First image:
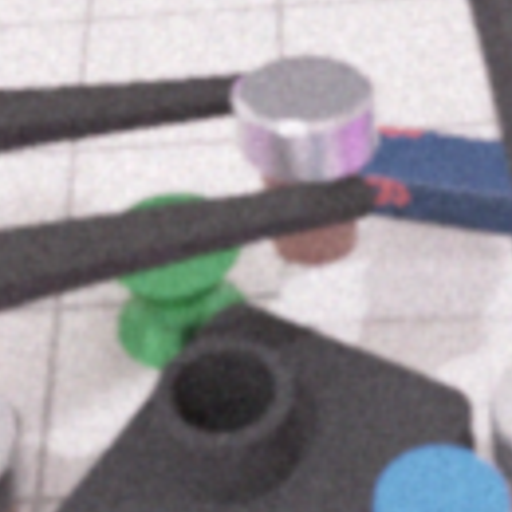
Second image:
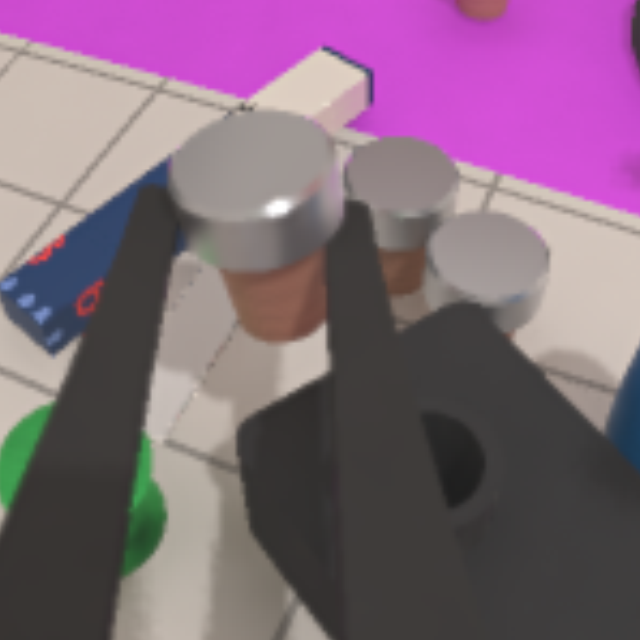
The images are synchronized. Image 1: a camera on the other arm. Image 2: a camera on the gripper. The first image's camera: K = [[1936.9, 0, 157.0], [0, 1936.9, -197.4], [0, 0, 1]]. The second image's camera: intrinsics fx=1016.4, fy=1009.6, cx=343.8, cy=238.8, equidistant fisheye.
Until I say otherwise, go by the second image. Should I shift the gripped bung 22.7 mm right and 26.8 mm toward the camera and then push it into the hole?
No. Tilt the gripped bung's upper end 7.4 degrees right and 4.3 degrees toward the camera, pivoting on its lower end. Then make that move, and guide it straight in.
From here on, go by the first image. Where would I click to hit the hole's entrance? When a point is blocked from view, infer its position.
[222, 390]
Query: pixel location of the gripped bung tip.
[314, 240]
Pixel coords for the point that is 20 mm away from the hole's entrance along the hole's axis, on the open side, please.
[210, 306]
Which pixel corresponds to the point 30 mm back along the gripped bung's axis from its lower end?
[304, 97]
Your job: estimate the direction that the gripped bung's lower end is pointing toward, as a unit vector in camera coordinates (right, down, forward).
[0.09, 0.91, 0.39]
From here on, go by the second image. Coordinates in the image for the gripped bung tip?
[284, 306]
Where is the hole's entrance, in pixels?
[425, 460]
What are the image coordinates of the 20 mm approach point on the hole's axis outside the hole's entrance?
[436, 389]
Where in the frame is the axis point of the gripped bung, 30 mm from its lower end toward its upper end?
[251, 167]
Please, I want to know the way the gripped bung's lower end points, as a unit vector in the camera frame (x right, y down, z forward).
[0.12, 0.72, 0.69]
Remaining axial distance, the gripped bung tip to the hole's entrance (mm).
2.7 mm
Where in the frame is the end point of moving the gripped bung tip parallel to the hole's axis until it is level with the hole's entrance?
[285, 316]
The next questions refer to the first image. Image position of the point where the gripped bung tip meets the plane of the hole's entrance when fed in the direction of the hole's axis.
[315, 251]
